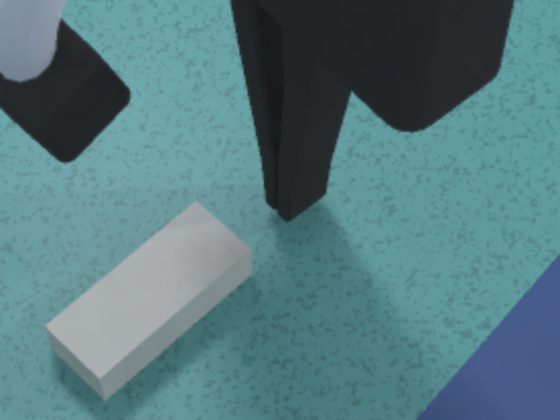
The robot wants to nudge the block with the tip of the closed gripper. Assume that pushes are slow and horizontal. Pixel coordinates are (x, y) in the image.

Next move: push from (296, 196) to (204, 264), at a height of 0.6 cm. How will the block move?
It slides along with almost no turn.
